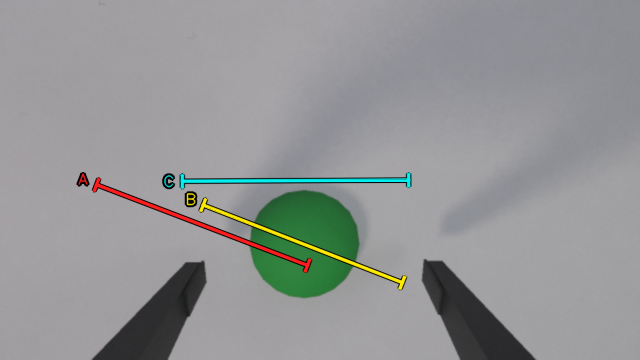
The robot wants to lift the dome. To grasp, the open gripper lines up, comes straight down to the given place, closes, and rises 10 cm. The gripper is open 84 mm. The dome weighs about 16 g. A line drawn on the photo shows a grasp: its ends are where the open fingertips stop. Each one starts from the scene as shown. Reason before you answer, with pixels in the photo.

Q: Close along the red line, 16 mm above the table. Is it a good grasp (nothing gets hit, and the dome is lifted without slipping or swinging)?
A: Open fingertips: (96, 184) and (307, 265)
Way in: a finger hits the dome at (309, 271).
Answer: No.

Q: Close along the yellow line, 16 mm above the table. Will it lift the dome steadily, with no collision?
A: Open fingertips: (203, 205) and (402, 282)
Way in: clear.
The fingers overlap it by 8 mm from their tips.
They meet a corner or a slope.
That's too steep for friction to hold.
Answer: No.
